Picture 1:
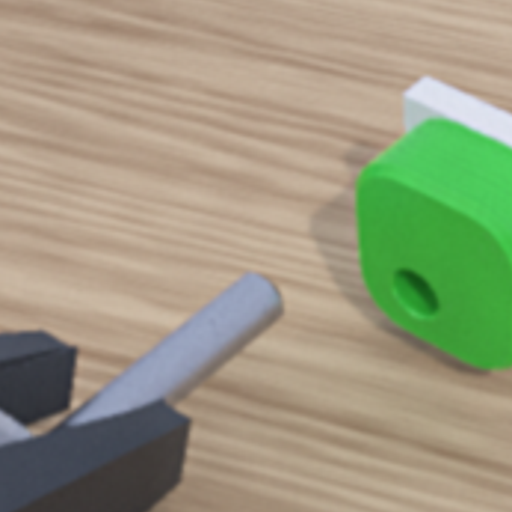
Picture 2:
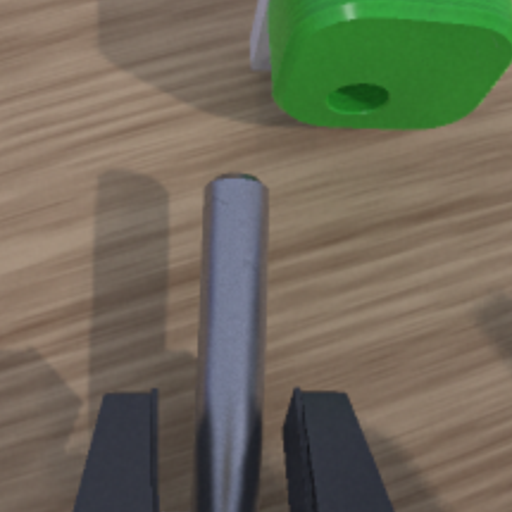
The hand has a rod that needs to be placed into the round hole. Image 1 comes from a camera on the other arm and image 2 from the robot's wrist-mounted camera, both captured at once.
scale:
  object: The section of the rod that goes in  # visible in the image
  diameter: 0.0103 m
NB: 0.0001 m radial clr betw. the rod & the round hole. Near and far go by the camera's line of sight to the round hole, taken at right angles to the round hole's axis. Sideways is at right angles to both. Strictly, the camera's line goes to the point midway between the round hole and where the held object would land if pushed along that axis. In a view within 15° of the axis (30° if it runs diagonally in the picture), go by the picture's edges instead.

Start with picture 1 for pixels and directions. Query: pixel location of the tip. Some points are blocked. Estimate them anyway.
(268, 291)
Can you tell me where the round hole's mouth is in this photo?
(414, 294)
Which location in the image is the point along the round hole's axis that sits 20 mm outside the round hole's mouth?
(346, 358)
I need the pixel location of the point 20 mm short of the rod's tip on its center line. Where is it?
(189, 355)
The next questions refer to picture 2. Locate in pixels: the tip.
(236, 181)
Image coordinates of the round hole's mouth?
(358, 99)
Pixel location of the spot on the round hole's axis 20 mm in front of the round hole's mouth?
(369, 210)
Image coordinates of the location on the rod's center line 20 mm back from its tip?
(233, 305)
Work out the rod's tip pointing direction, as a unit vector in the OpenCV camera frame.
[0.05, -0.98, 0.18]
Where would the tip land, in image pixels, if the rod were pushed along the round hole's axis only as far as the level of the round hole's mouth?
(232, 93)
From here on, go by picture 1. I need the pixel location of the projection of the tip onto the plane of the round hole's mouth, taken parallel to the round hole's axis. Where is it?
(323, 244)
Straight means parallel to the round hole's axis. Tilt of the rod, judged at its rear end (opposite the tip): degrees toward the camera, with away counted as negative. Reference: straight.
-4°
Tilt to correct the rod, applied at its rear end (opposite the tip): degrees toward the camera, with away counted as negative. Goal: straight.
4°
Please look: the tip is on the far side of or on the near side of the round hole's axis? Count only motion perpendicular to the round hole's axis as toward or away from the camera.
Far side
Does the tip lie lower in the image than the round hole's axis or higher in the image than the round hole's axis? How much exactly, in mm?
Higher, 18.0 mm
